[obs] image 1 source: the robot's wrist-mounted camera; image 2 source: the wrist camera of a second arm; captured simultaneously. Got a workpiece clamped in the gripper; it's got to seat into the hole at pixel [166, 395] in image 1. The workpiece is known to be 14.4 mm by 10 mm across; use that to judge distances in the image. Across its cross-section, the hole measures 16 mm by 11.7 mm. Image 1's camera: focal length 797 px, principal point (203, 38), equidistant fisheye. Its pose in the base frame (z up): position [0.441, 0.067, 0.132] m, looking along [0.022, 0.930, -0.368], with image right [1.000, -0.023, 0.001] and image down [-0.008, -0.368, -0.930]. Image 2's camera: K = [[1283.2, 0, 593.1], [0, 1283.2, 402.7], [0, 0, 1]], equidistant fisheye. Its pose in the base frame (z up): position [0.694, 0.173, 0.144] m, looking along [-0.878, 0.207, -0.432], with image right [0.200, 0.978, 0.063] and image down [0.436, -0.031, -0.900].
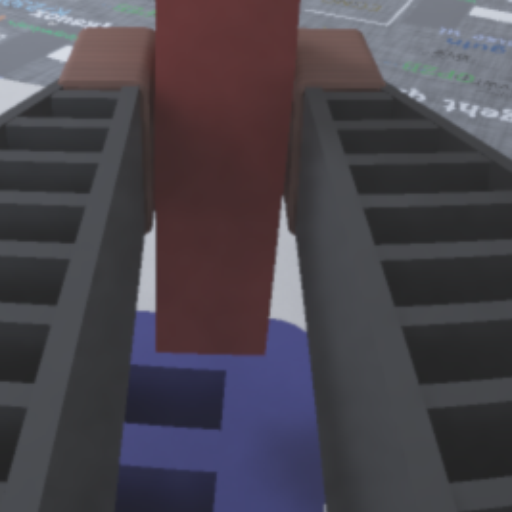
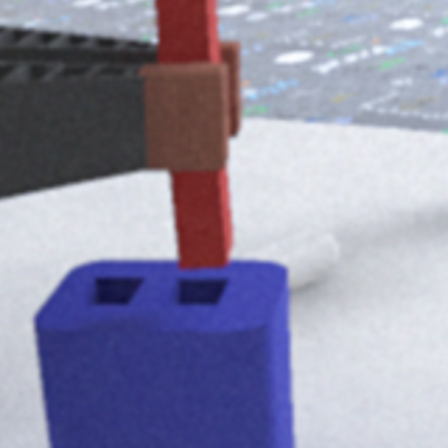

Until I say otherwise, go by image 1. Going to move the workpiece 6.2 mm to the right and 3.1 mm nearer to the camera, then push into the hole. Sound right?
Not yet. That move goes the wrong way. Swing the workpiece's upper end 3 deg further from the camera, pivoting on its leading end. Roll it 4 deg clockwise, as seen from its upper end. Move the workpiece 6.2 mm to the left and 3.1 mm nearer to the camera. Then slide it straight in.
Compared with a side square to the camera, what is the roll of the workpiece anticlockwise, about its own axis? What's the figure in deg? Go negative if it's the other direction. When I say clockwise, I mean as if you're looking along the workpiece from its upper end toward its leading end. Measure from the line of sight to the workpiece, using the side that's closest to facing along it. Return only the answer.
2
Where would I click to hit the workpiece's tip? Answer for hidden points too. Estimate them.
(210, 331)
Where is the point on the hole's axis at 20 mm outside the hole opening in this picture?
(162, 289)
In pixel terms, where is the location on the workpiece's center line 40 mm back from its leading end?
(223, 70)
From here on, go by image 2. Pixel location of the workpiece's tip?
(207, 257)
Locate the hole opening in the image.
(197, 291)
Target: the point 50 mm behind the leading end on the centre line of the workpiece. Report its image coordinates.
(187, 15)
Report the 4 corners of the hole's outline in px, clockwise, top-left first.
(178, 277), (230, 278), (217, 305), (162, 305)
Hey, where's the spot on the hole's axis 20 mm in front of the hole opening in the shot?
(192, 200)
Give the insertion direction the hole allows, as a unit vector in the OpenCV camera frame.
[-0.06, 0.90, 0.43]
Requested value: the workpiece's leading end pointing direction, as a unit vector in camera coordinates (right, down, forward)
[-0.02, 0.88, 0.47]
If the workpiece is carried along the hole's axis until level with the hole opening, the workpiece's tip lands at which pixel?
(209, 301)
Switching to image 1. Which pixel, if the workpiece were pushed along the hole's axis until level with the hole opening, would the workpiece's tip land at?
(210, 379)
